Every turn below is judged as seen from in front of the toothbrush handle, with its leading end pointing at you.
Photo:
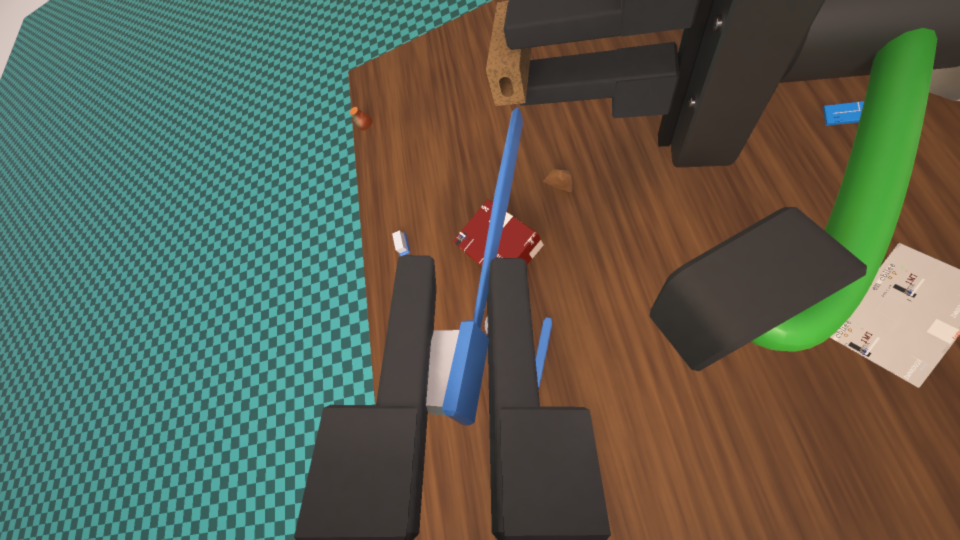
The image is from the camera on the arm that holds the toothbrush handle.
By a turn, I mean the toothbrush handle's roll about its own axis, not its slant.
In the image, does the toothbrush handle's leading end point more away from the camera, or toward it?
Away

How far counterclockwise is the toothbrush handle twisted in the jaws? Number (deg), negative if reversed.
-27

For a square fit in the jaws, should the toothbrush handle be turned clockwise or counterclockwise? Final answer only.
Counterclockwise
